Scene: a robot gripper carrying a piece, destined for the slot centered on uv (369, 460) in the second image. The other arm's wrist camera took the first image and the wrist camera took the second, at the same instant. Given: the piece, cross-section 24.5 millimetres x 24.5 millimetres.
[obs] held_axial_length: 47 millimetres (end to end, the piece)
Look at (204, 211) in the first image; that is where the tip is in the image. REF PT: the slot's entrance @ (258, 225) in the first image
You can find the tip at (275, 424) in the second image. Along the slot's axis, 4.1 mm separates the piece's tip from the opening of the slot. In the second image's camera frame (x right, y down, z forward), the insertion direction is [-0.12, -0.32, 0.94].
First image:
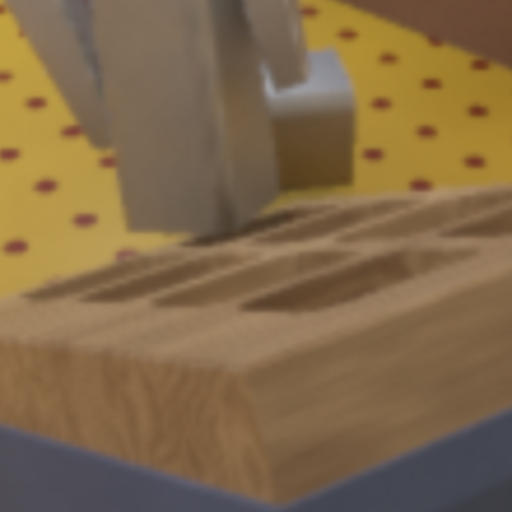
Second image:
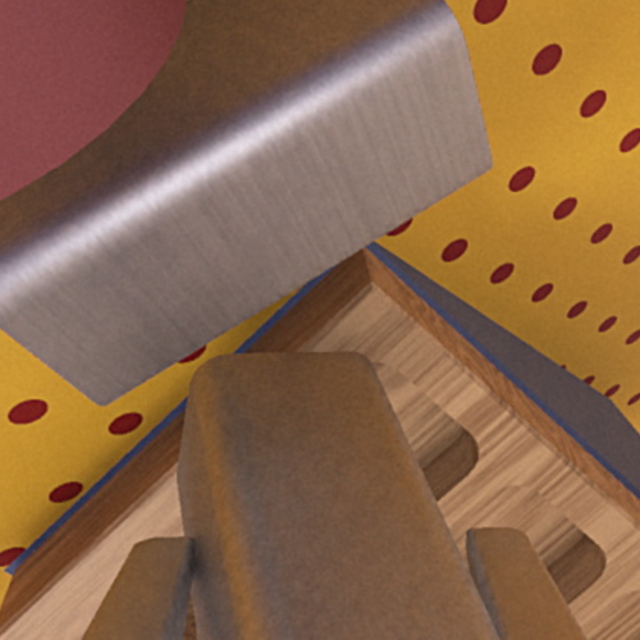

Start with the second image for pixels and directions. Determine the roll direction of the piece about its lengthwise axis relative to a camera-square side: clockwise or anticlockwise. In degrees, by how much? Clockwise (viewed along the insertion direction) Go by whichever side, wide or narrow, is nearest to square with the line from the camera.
21° clockwise

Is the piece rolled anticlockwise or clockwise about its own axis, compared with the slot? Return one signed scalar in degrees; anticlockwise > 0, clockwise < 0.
36

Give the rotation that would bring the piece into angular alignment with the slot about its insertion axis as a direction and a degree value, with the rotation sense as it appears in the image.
clockwise 36 deg

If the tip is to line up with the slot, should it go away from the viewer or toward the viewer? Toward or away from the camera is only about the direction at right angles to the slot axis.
away

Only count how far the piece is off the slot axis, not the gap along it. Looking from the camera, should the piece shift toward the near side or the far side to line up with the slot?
Far side

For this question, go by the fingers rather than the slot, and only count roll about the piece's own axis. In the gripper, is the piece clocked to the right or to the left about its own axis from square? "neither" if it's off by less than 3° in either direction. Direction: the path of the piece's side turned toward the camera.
right

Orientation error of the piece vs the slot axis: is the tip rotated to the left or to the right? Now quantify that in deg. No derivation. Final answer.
10° left

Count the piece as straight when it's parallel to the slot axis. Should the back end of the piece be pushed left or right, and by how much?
Left, 10°

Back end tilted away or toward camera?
away

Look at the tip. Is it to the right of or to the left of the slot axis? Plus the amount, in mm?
12.5 mm left
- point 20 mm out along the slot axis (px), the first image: (229, 120)
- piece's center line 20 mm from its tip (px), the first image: (189, 111)
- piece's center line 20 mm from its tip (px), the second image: (310, 548)
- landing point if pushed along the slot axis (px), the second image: (275, 407)
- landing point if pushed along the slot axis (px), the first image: (210, 231)

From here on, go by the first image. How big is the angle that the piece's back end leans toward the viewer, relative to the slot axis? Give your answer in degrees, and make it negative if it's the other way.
14

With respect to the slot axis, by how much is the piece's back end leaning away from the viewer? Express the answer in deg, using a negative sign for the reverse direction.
-14
